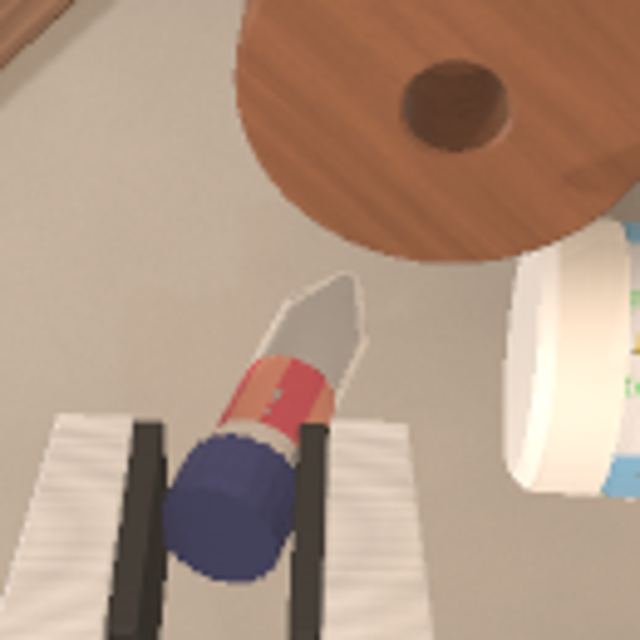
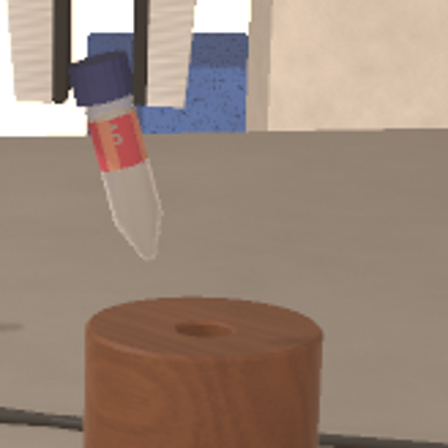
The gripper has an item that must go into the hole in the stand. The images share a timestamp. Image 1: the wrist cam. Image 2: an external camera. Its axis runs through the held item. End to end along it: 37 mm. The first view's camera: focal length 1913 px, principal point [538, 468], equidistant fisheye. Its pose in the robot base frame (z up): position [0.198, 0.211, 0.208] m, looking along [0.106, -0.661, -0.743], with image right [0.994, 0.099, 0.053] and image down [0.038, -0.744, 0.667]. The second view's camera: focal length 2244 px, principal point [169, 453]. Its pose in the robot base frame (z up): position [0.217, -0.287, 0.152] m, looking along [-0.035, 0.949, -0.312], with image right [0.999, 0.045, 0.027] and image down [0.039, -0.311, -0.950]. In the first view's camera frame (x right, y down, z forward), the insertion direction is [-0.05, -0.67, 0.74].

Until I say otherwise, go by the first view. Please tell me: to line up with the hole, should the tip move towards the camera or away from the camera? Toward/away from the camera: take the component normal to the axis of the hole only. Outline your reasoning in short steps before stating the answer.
The first view: tip at [348, 278], hole at [456, 110]
The second view: tip at [149, 259], hole at [204, 328]
Let g be the gap along the axis, d the offset away from the first view's camera, and s the offset to the right in the first view
s ≈ -10.5 mm
In the first view it looks 15.7 mm out along the axis: 0.52 g + 0.85 d + 0.05 s = 15.7
In the second view it looks 12.0 mm out along the axis: 0.97 g - 0.26 d + 0.01 s = 12.0
Solving: g = 15.1 mm, d = 9.8 mm
Final answer: Towards

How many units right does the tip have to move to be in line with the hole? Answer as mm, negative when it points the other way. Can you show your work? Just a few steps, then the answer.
Tip at [348, 278], hole at [456, 110]
Gap along the axis ≈ 15.1 mm
Pushed straight in, it lands at [352, 191]
Its miss has a component of 104.1 px left
Scale that way ≈ 9.91 px/mm
Offset = 104.1 / 9.91 = 10.5 mm
Final answer: 10.5

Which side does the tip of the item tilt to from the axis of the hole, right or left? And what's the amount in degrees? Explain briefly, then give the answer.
Tip at [348, 278]
30 mm back along its center line: [243, 483]
If it were straight, that would be at [340, 490]
The difference has a component of 97.4 px left
At about 11.81 px/mm, that's 97.4 / 11.81 = 8.2 mm
Its back end leans asin(8.2 / 30) = 16° that way, so its tip points right
Final answer: Right, 16 deg
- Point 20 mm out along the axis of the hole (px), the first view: [461, 223]
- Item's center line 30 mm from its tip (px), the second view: [106, 96]
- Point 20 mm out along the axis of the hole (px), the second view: [208, 222]
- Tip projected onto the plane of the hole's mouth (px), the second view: [147, 341]

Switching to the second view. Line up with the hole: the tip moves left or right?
Right

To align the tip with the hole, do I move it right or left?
Right
